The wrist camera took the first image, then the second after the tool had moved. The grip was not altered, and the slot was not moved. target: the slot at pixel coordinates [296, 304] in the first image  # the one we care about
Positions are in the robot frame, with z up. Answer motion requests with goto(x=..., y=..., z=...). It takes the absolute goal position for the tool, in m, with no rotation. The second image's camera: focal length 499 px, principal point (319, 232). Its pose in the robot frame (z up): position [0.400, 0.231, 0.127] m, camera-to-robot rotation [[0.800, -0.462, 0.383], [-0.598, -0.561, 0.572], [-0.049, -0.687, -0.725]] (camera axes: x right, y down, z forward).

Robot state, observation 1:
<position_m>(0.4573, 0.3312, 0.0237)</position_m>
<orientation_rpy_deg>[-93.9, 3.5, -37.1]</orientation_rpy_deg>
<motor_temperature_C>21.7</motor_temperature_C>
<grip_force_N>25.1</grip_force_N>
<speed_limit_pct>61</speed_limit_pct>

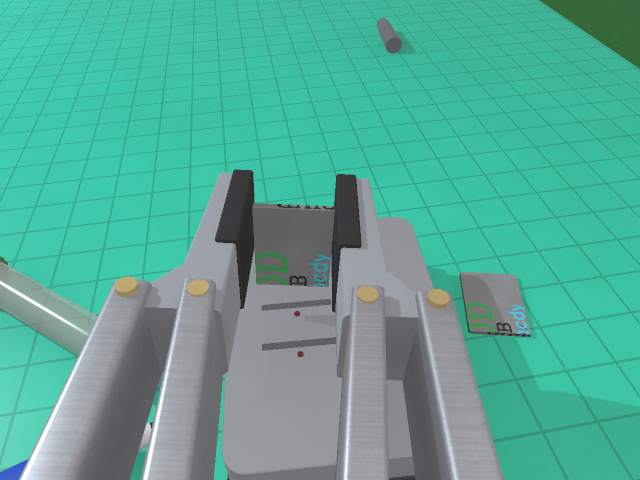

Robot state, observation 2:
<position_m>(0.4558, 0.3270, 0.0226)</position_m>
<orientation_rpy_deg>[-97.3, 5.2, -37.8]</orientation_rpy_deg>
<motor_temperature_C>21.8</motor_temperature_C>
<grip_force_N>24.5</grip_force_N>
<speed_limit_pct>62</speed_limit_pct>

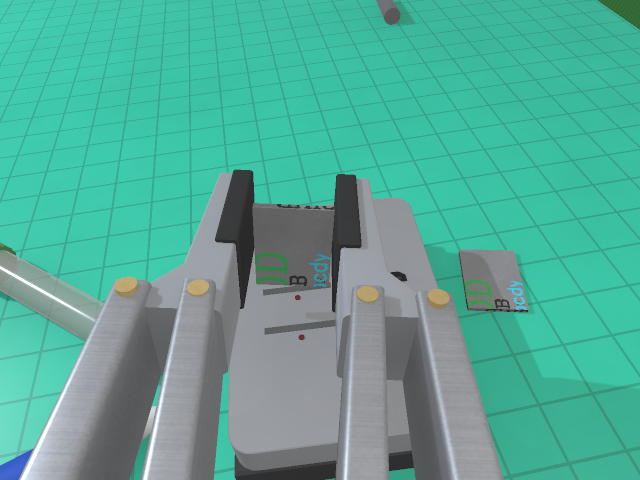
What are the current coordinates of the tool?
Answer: (0.4558, 0.3270, 0.0226)

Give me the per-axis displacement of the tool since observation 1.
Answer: (-0.0015, -0.0042, -0.0011)
